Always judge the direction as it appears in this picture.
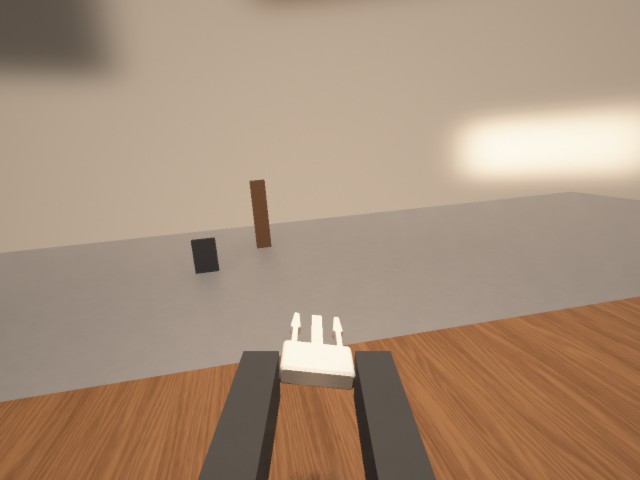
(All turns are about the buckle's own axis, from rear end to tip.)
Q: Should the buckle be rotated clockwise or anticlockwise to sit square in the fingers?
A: anticlockwise
